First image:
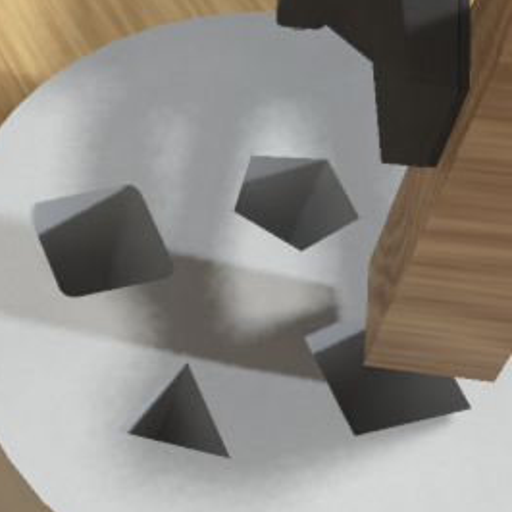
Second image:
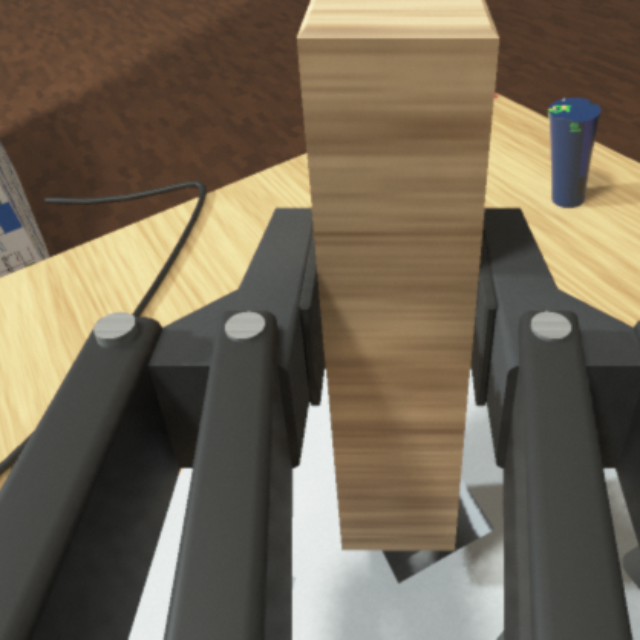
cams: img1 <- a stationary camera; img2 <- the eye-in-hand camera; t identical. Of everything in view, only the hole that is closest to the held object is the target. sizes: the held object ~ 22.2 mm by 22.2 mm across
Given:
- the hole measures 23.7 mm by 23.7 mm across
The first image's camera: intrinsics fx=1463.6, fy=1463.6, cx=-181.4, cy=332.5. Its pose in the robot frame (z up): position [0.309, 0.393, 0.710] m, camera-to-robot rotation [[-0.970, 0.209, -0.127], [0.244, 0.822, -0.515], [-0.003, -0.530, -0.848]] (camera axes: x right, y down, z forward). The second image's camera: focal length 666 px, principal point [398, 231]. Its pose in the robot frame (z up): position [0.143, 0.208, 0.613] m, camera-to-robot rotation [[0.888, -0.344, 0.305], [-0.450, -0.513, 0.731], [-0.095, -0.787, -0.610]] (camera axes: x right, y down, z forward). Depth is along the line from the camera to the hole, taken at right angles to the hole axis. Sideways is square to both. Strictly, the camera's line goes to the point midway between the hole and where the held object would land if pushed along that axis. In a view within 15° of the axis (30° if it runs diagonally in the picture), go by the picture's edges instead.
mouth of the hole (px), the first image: [385, 369]
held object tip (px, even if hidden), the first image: [428, 323]
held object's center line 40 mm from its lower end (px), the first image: [491, 197]
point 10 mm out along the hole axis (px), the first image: [402, 341]
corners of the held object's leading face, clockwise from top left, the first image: [372, 269], [487, 283], [487, 380], [368, 364]
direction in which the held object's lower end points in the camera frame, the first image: [0.11, 0.50, 0.86]
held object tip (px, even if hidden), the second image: [398, 501]
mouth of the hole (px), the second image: [421, 510]
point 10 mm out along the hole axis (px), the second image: [417, 485]
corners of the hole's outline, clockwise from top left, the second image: [352, 492], [440, 447], [494, 529], [398, 584]
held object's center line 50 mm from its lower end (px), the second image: [398, 325]
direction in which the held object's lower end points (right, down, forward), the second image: [0.00, 0.82, 0.57]
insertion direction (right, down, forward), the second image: [0.10, 0.79, 0.61]
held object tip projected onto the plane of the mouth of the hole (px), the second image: [402, 528]
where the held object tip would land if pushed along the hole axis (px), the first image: [408, 354]

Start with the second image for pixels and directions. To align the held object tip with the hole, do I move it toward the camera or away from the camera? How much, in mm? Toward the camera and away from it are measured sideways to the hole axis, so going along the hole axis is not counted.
away, 4 mm

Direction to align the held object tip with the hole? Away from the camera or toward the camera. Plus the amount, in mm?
away, 4 mm

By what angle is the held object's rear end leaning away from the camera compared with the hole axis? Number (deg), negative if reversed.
2

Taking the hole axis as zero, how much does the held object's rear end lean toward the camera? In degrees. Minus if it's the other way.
-2

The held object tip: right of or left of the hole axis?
left

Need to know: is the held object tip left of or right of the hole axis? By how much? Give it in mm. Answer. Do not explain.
left, 5 mm

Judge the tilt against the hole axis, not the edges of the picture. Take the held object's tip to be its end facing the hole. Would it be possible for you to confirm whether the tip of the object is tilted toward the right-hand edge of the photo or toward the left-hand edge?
It is tilted toward the left-hand edge.

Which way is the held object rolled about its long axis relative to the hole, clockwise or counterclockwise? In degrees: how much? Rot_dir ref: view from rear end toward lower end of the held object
clockwise, 27°

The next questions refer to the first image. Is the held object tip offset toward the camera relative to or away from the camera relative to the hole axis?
away

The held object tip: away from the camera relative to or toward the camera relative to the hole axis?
away
